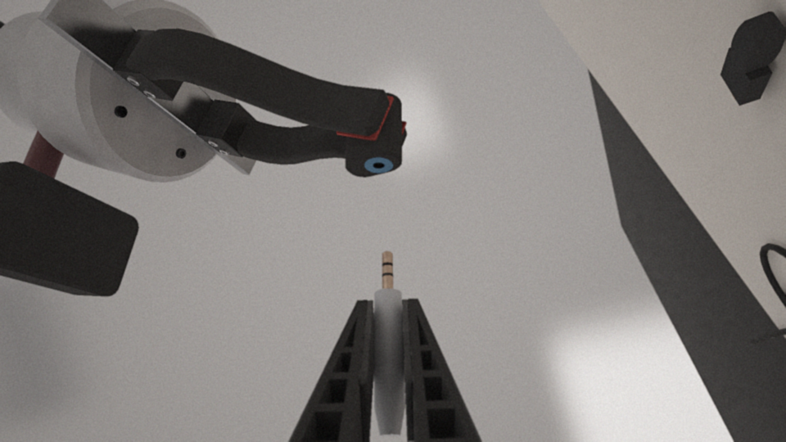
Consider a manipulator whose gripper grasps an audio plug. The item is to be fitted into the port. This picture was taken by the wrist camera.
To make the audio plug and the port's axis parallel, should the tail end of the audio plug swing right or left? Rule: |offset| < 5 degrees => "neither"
neither

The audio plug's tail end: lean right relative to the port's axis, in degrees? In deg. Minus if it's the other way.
1

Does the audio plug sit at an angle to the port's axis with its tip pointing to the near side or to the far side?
far side

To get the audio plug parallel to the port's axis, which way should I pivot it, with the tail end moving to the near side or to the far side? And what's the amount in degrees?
5 degrees to the far side

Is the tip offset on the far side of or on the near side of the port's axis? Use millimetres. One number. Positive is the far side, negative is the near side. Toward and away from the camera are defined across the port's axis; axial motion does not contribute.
5
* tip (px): [387, 252]
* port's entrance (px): [378, 165]
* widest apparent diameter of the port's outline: 12 px
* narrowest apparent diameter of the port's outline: 6 px
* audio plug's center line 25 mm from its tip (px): [388, 329]
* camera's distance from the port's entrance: 15.9 cm
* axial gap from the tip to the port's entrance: 30 mm
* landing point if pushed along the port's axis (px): [388, 173]
